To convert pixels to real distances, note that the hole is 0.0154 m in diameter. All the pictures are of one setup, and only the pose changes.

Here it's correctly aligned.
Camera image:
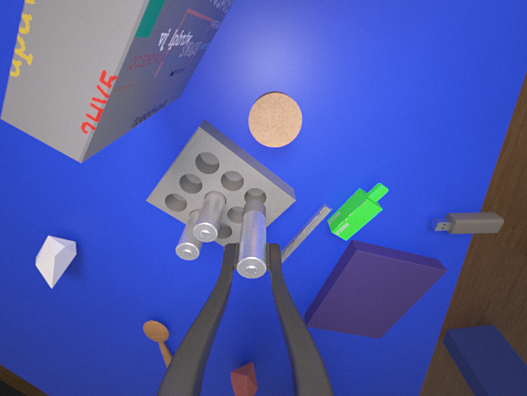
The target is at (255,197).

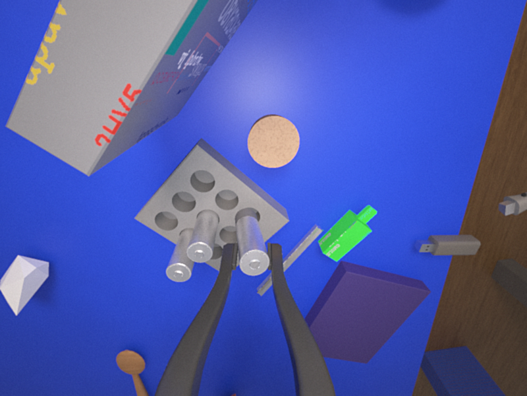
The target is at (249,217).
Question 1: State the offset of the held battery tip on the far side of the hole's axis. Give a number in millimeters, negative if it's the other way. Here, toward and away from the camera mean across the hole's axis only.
-3.5
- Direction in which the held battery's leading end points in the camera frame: [-0.15, -0.35, 0.92]

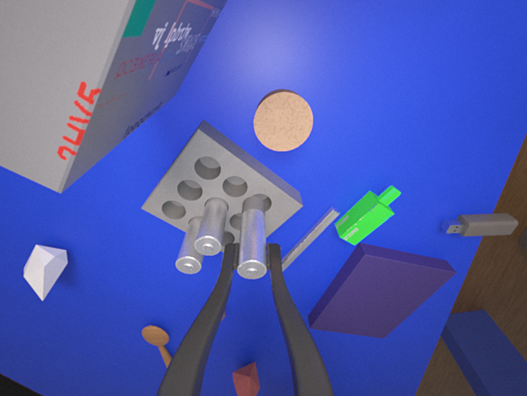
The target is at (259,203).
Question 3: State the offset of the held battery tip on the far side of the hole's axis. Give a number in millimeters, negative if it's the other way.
0.1
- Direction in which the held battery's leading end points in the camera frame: [-0.02, -0.61, 0.79]

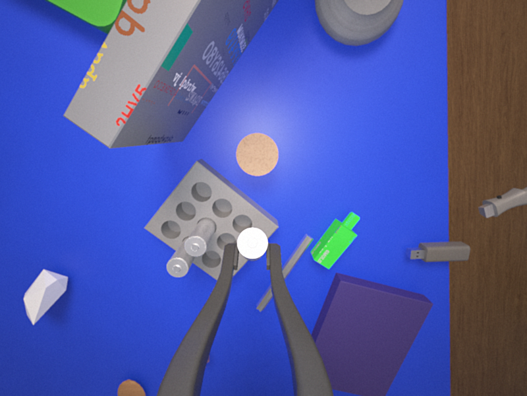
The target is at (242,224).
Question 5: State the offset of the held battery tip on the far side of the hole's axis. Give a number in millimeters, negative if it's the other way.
5.2
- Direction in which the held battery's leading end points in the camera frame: [-0.04, 0.27, 0.96]

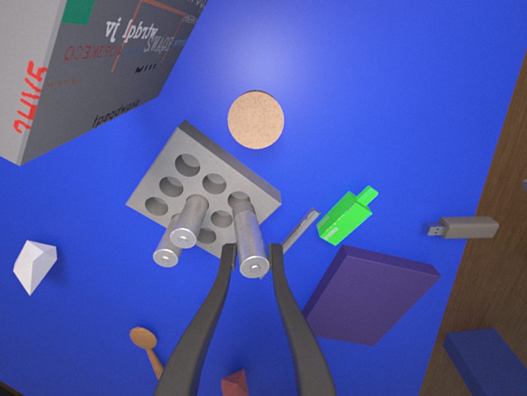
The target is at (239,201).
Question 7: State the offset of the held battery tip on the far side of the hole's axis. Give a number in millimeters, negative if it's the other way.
1.7
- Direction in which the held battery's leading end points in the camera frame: [-0.18, -0.51, 0.84]

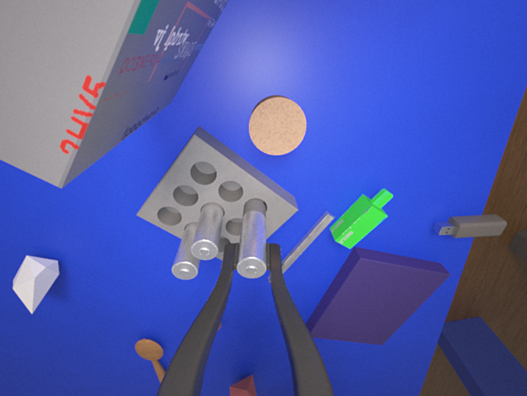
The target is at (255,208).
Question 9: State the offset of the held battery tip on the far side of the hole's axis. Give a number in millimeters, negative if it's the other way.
0.0
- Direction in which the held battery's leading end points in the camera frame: [0.00, -0.53, 0.85]
